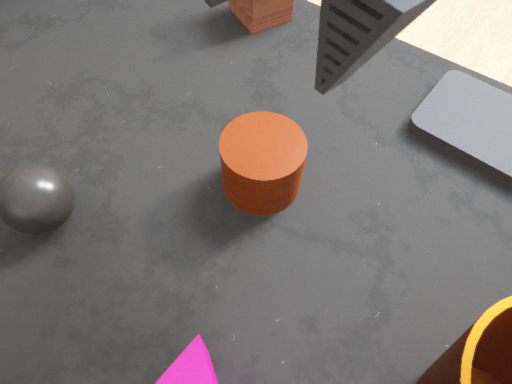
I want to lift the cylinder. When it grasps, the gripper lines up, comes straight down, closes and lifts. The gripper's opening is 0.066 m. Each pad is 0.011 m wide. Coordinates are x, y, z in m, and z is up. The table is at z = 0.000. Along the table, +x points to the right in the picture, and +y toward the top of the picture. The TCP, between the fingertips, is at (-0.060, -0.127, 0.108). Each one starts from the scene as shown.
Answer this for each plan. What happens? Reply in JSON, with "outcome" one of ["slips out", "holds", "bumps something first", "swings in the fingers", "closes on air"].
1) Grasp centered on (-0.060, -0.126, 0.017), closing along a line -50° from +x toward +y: {"outcome": "holds"}
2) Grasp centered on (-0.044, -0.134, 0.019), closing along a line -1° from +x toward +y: {"outcome": "bumps something first"}
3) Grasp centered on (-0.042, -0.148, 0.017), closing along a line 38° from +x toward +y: {"outcome": "slips out"}
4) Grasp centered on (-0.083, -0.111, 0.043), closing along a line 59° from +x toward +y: {"outcome": "closes on air"}
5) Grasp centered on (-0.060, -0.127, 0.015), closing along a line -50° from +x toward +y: {"outcome": "holds"}
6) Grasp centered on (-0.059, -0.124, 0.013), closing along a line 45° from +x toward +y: {"outcome": "holds"}
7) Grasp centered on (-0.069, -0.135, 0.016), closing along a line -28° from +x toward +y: {"outcome": "holds"}
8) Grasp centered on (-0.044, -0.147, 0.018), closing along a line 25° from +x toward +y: {"outcome": "slips out"}
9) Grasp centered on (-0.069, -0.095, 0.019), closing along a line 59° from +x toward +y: {"outcome": "bumps something first"}
